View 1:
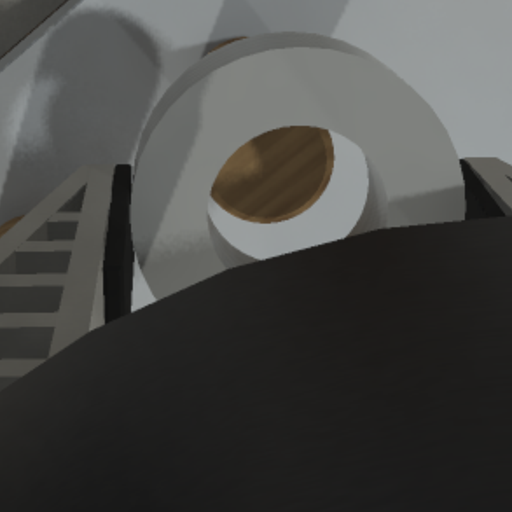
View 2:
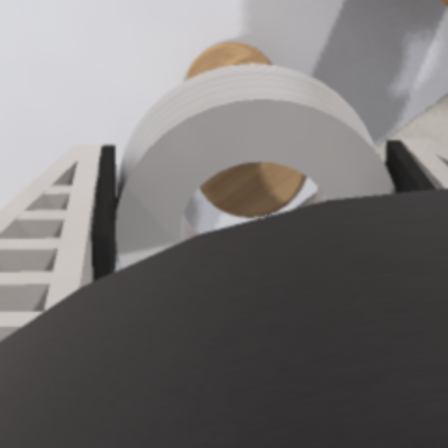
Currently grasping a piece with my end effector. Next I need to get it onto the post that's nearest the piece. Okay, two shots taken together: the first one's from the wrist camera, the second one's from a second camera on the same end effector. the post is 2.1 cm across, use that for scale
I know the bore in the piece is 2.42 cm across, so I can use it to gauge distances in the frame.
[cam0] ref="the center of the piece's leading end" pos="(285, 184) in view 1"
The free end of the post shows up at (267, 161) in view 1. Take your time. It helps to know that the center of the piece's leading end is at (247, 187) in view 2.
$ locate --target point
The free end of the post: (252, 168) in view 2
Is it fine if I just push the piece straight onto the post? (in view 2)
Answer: Not yet. Swing the piece's tail end 3 deg closer to the camera, pivoting on its leading end. Shift the piece 1.7 mm right. Then guide it straight on.
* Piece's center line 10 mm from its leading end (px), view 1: (292, 201)
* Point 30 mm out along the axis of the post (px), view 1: (285, 222)
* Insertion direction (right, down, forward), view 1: [0.00, -0.30, 0.95]
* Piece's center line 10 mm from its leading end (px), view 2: (252, 212)
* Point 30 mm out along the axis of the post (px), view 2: (270, 236)
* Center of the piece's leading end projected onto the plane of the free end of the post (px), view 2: (242, 165)
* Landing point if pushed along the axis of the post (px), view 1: (279, 164)
